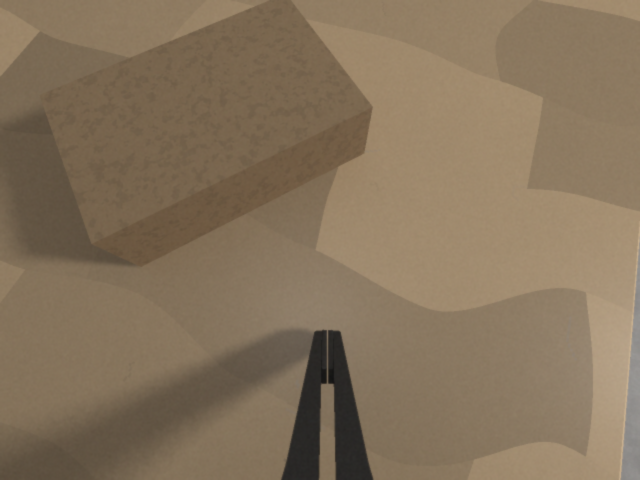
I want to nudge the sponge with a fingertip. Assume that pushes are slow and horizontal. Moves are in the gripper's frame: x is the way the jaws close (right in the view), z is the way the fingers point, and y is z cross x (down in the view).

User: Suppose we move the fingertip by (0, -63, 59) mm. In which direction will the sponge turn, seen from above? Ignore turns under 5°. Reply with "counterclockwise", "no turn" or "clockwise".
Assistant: counterclockwise
